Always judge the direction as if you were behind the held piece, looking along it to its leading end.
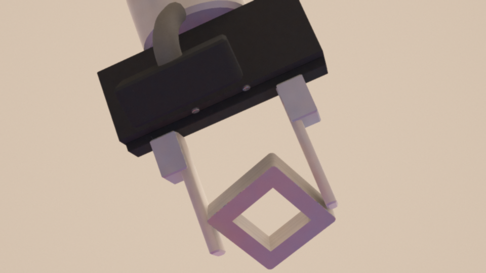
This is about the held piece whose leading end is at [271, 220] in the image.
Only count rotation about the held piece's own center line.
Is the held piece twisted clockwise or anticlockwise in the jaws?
clockwise
